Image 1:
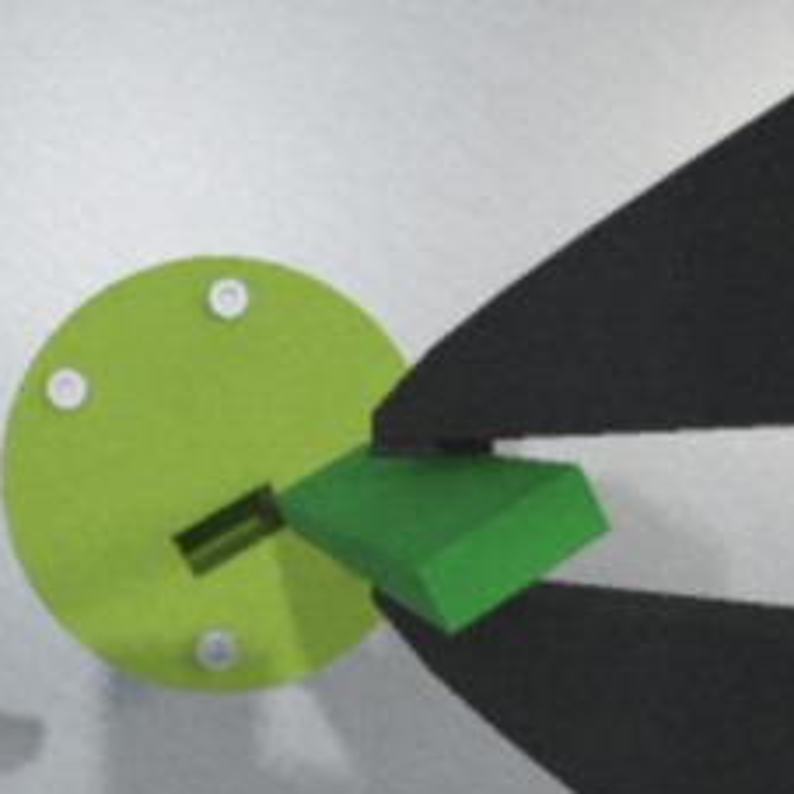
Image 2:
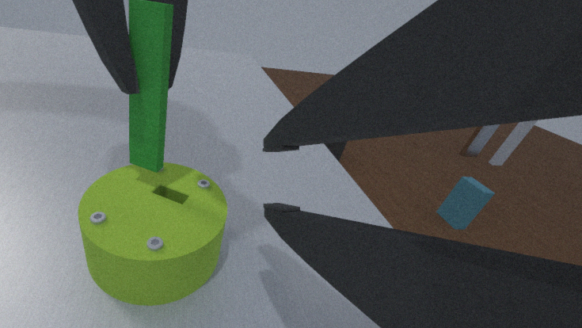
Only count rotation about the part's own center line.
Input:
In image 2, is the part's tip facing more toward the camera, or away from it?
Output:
Away
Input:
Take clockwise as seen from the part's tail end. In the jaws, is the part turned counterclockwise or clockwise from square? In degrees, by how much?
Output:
Counterclockwise, 29.5 degrees
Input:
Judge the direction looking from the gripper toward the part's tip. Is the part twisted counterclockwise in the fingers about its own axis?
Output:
Yes
